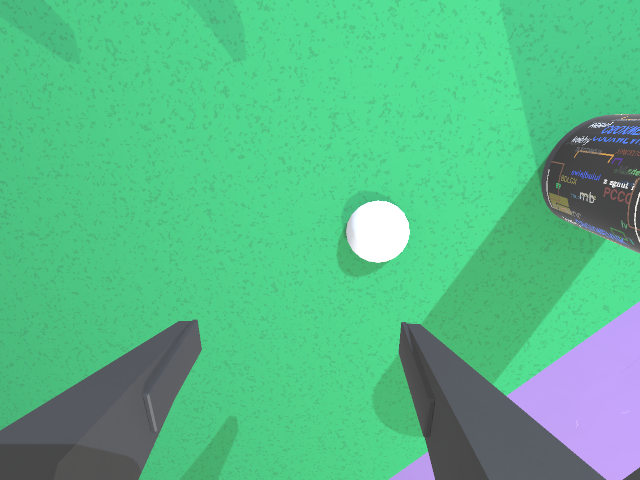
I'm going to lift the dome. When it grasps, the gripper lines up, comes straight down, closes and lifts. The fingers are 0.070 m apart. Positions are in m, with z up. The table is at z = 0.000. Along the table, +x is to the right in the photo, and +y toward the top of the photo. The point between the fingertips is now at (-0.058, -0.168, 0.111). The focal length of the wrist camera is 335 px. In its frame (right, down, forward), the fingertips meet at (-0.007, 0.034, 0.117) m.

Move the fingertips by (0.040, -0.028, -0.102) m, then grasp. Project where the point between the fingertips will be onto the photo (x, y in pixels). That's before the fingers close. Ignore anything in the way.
(373, 278)

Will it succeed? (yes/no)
no

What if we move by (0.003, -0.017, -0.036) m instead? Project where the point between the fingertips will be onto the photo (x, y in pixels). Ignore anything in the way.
(313, 320)

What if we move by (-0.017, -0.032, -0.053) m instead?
(277, 324)

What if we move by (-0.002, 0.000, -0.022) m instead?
(298, 303)

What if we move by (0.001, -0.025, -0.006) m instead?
(305, 381)
